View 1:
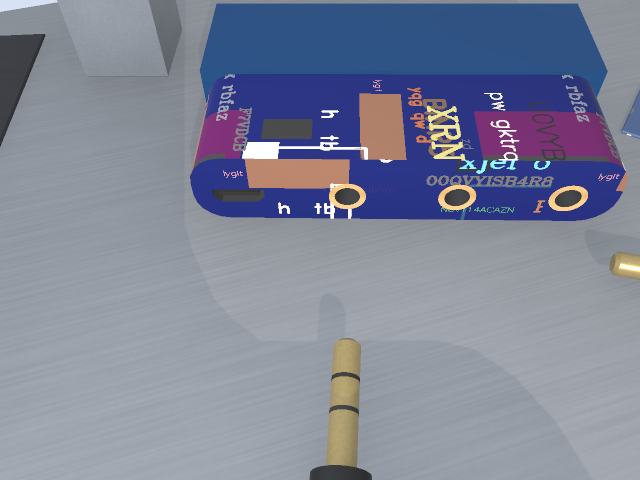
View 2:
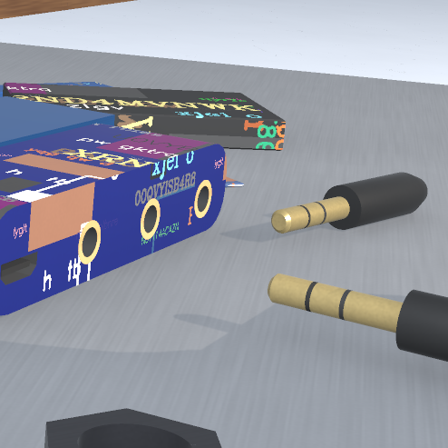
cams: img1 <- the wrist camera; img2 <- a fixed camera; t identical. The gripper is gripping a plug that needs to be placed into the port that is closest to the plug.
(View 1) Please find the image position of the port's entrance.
[347, 196]

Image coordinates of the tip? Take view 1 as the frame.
[347, 342]

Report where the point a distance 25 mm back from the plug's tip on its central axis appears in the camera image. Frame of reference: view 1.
[342, 450]

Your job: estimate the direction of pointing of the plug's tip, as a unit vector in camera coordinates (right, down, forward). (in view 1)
[0.07, -0.78, 0.62]

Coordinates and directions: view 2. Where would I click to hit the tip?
[272, 286]

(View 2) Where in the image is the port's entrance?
[89, 242]

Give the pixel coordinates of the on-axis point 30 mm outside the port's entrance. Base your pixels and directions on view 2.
[208, 268]

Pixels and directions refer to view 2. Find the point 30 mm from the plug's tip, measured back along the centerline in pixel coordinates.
[407, 319]

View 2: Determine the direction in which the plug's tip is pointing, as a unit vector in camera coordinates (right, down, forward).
[-0.81, -0.19, 0.55]

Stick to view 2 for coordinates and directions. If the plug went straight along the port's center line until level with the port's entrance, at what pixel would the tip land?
[89, 245]

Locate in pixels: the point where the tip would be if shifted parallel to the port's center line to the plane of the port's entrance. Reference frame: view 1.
[347, 198]

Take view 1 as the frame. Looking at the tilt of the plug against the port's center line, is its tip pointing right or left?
Right
